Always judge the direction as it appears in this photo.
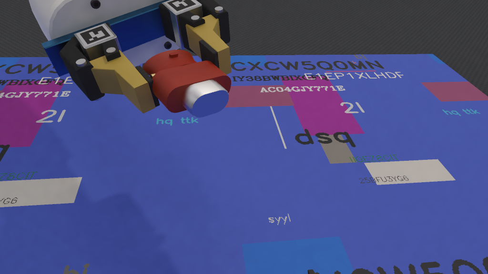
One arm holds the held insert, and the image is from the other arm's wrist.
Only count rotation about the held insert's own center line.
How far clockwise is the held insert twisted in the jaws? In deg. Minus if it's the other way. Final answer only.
13
